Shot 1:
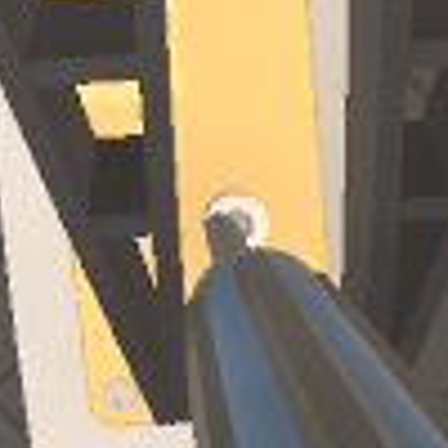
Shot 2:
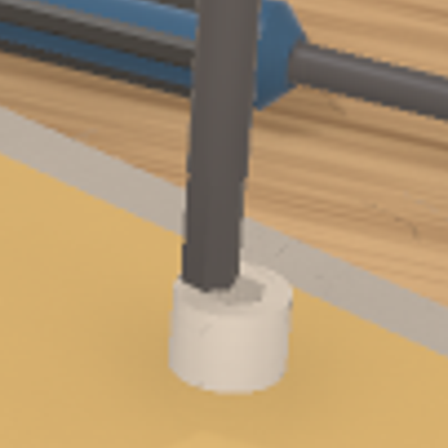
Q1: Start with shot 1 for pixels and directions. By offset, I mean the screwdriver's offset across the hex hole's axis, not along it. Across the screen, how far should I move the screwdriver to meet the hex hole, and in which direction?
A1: 3 mm to the right
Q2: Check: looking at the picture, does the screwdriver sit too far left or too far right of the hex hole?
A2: Too far left
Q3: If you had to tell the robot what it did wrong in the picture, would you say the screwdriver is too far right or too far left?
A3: I'd say it's too far left.
